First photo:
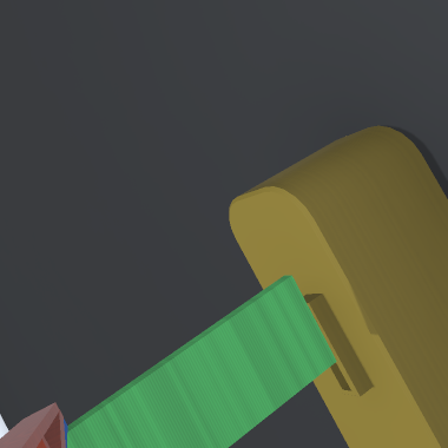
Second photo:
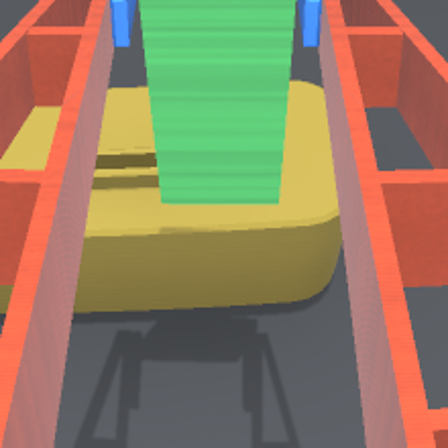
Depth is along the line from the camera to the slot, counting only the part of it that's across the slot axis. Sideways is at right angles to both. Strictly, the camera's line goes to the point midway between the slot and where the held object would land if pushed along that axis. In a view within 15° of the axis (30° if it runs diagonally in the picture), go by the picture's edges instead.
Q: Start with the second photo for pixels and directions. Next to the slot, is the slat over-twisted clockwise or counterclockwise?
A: clockwise

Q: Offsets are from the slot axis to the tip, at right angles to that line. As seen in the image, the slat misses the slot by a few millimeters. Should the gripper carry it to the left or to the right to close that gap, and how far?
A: To the left, 14.3 mm

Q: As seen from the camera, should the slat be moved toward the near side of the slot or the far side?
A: far

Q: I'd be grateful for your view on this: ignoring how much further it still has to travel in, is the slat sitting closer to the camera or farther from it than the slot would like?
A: closer

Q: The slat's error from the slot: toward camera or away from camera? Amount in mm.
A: Toward camera, 14.2 mm.
